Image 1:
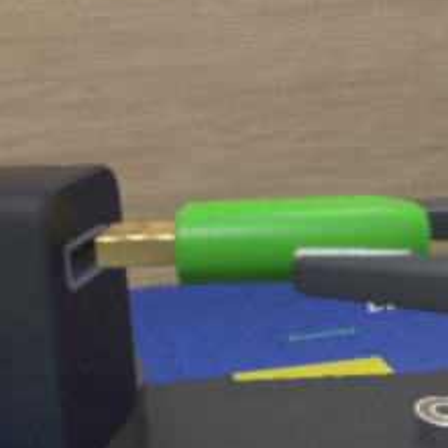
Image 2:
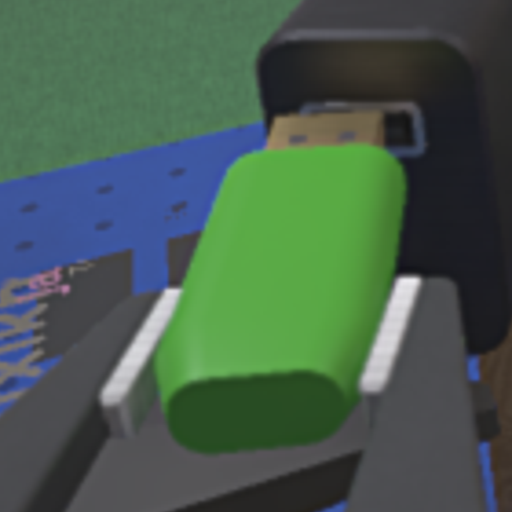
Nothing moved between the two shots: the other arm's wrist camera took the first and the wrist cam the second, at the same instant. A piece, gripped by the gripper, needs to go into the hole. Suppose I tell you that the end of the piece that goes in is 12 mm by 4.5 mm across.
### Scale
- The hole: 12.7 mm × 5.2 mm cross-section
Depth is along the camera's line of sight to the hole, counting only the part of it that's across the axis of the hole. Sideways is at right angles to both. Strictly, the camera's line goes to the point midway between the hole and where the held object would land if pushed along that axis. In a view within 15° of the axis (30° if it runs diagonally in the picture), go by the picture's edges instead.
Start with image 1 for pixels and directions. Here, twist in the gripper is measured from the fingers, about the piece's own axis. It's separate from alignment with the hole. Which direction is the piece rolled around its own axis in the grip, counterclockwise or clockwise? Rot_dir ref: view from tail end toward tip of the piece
Clockwise
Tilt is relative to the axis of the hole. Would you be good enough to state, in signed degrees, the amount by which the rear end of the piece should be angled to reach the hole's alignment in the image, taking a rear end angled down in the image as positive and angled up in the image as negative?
+3°
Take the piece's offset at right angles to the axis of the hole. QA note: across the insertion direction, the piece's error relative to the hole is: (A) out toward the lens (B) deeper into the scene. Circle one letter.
A
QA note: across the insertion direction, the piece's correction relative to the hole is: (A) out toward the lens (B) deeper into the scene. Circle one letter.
B
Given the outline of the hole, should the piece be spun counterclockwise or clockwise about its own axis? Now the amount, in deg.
Counterclockwise, 4°
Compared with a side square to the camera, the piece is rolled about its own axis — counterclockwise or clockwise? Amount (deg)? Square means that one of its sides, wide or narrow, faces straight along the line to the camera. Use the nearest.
Counterclockwise, 11°
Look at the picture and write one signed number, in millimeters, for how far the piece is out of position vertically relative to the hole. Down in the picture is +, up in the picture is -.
-1.8 mm
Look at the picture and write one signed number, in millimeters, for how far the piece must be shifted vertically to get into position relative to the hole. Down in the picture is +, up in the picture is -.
+1.8 mm
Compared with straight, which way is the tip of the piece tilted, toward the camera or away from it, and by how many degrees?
Toward the camera, 11°
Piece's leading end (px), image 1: (104, 245)
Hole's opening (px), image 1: (88, 256)
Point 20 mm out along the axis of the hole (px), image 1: (209, 259)
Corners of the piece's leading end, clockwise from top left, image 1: (94, 238), (111, 223), (113, 251), (96, 268)
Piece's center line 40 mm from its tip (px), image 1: (376, 235)
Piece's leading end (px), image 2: (330, 129)
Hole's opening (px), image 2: (362, 129)
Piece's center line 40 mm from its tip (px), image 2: (269, 363)
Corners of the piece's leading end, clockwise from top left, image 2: (275, 115), (382, 109), (384, 143), (279, 149)
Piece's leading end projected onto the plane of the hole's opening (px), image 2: (342, 111)
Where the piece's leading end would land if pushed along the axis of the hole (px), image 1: (80, 244)
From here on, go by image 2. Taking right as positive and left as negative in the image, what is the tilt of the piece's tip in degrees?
-10°
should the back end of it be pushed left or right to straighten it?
left
